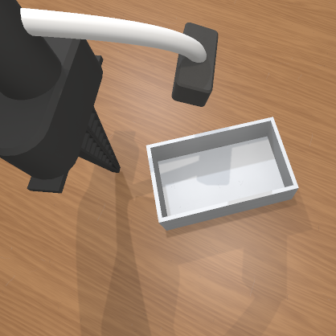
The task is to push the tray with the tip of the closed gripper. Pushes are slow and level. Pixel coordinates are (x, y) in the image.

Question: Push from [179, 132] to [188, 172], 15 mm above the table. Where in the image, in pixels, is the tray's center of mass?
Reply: [220, 174]

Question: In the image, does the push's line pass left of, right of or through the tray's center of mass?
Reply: Left of it

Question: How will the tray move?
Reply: It slides, and turns counterclockwise by about 20° (seen from above).
